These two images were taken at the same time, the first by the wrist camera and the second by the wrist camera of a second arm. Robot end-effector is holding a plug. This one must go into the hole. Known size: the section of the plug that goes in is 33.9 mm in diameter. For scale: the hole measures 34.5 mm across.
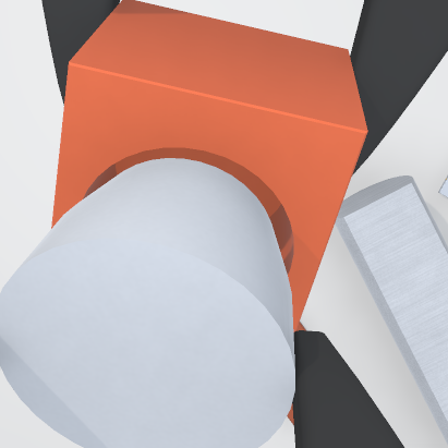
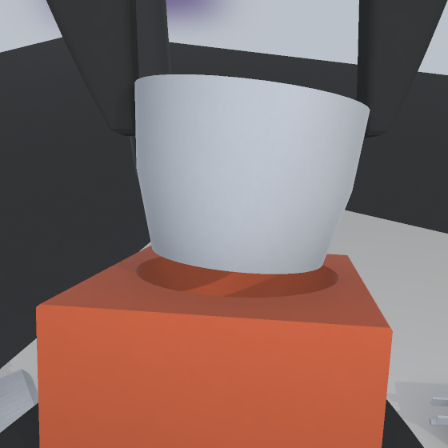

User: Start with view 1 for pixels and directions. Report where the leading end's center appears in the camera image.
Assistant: [182, 238]

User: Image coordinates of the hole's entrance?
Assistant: [183, 243]

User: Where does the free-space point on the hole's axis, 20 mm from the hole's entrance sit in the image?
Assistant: [160, 338]

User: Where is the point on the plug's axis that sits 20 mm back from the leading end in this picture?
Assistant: [148, 337]

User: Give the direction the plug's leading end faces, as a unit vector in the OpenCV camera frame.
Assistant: [0.17, -0.44, 0.88]

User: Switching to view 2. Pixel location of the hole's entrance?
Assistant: [238, 269]

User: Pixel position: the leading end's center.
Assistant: [238, 253]

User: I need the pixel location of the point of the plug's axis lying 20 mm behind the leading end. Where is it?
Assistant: [250, 129]

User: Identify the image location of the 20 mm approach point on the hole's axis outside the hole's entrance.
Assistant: [243, 152]

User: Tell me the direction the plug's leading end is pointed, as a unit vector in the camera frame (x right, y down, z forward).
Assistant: [-0.11, 0.98, 0.15]

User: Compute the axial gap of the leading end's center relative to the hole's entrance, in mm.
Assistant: 3.5 mm

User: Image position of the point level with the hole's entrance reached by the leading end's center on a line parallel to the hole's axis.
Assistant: [237, 274]

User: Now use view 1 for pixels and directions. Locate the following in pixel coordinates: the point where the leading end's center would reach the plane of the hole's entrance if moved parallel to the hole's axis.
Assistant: [186, 224]

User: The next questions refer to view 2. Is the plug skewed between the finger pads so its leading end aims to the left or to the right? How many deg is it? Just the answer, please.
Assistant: left, 6°

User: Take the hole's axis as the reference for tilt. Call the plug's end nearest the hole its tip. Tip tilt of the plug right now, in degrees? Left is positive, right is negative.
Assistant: +3°

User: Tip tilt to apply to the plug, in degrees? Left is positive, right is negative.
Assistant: -3°

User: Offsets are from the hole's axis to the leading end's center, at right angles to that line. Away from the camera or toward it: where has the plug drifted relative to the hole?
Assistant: Toward it

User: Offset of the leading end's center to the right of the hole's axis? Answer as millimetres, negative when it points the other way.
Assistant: -0.1

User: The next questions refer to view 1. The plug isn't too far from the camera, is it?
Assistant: No, it isn't.
